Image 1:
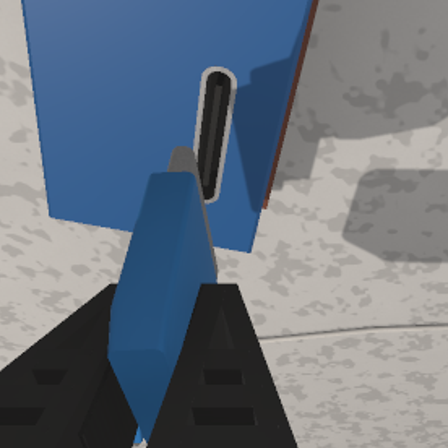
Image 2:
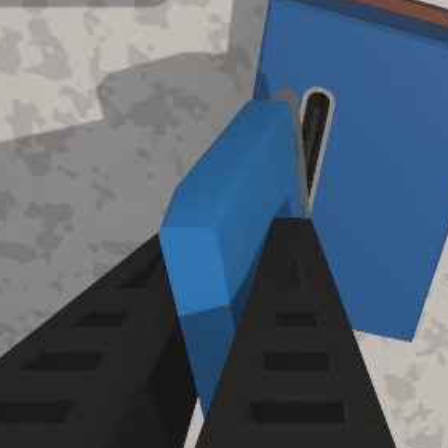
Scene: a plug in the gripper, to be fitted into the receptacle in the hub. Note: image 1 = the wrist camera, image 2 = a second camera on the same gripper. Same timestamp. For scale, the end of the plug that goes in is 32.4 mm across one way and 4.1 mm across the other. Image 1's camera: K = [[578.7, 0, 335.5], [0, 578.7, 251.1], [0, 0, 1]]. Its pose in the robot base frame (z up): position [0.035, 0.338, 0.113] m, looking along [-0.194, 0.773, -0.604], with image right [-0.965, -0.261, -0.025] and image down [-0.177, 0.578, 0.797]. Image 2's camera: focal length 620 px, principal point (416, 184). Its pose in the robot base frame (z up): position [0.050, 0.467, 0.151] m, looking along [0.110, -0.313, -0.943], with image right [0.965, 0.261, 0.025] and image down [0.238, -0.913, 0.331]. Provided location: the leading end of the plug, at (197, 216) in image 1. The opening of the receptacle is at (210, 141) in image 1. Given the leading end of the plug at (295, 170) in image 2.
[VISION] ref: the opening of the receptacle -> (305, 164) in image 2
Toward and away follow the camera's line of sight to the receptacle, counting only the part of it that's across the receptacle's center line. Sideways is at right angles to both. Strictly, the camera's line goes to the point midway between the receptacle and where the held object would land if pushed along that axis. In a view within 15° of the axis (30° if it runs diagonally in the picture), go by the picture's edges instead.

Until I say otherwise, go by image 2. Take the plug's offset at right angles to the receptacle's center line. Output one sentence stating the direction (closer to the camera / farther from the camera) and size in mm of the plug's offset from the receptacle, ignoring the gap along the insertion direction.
The plug is 5.6 mm closer to the camera.
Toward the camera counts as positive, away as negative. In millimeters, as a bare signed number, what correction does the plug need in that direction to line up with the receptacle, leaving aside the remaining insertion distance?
-5.6
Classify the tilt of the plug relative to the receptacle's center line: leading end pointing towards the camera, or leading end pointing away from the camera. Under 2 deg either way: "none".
Towards
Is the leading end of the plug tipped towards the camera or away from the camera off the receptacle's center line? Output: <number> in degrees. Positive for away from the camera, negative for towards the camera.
-6
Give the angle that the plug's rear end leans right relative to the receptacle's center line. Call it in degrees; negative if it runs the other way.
-2
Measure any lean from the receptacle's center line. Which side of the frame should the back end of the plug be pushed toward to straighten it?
Right
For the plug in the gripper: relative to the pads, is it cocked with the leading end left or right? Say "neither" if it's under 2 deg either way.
Right
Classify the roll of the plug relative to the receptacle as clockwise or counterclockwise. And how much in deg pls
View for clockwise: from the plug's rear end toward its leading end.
Counterclockwise, 15 deg
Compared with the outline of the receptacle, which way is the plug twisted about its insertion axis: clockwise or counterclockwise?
It's twisted counterclockwise.
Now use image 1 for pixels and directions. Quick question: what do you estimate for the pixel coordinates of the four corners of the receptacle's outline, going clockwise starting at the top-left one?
(207, 70), (233, 76), (213, 200), (192, 196)
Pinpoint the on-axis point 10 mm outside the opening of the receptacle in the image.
(203, 173)
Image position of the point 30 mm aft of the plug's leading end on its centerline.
(176, 340)
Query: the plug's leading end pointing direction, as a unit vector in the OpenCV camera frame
[-0.07, -0.68, 0.73]
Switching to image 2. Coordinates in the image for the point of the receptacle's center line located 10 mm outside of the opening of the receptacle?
(297, 184)
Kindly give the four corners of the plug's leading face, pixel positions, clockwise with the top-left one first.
(274, 89), (297, 89), (313, 242), (293, 241)
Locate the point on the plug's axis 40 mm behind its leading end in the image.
(221, 315)
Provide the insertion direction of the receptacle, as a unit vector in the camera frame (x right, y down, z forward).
[0.00, -0.42, 0.91]
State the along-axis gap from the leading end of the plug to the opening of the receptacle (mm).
16.1 mm
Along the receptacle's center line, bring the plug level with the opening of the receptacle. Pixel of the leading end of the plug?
(309, 140)
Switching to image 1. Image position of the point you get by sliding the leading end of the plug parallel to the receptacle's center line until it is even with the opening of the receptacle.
(209, 163)
